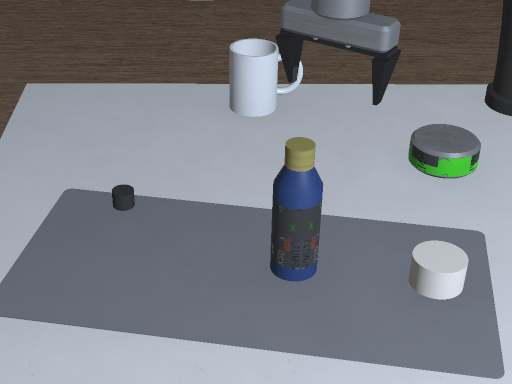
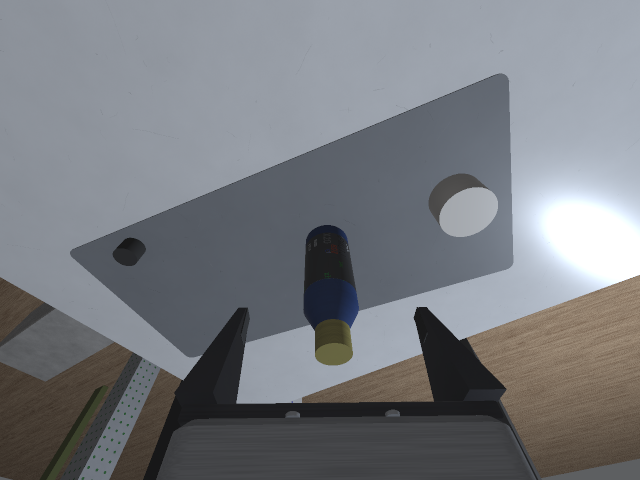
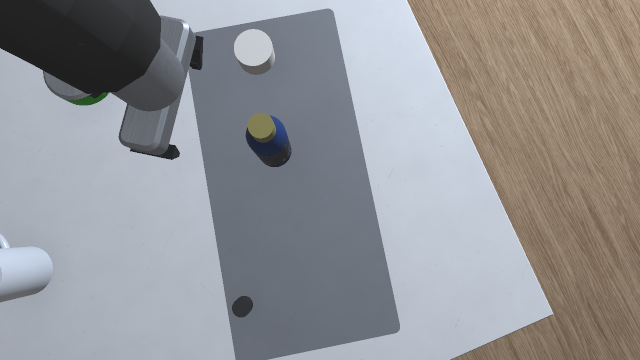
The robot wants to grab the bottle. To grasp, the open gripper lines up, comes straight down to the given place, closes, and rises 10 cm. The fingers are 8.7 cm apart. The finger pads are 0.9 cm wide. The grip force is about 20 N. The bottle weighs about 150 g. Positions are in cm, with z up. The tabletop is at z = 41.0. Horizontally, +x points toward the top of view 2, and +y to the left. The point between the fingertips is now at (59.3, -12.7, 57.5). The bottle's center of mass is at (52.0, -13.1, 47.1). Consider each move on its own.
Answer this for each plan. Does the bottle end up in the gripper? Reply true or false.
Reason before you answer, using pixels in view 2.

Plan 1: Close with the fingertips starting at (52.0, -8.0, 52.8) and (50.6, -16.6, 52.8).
Open fingertips: (269, 330) and (374, 339)
Their height above the table: 11.8 cm
Way in: clear.
The fingers overlap it by 2.3 cm from their tips.
Width at the pads: 2.7 cm
Once gripped, the pads press on it head-on.
Weight: about 150 g
Center of mass: (329, 279), 0.8 cm horizontally from the middle of where it's gripped
The pads can hold that.
Answer: true

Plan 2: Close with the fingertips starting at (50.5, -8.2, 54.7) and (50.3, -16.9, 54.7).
Open fingertips: (270, 362) and (382, 361)
Their height above the table: 13.7 cm
Way in: clear.
The fingers overlap it by 0.4 cm from their tips.
They only catch its edge, so the first finger pushes it aside.
Answer: false

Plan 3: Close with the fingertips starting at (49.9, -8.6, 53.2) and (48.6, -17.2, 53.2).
Open fingertips: (277, 349) and (379, 357)
Their height above the table: 12.2 cm
Way in: clear.
Between the pads: nothing. They close 0.9 cm to the side of it.
Answer: false
